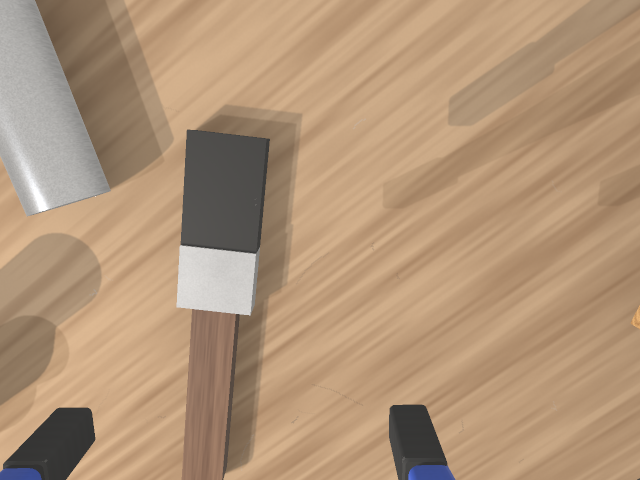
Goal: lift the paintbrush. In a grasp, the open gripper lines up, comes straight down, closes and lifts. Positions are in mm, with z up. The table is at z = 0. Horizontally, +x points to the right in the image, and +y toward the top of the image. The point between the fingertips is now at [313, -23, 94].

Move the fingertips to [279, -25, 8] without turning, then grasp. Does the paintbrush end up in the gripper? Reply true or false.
true

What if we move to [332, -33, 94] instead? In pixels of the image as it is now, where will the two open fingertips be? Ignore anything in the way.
[172, 460] and [462, 458]

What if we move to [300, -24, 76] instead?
[79, 387] and [333, 384]
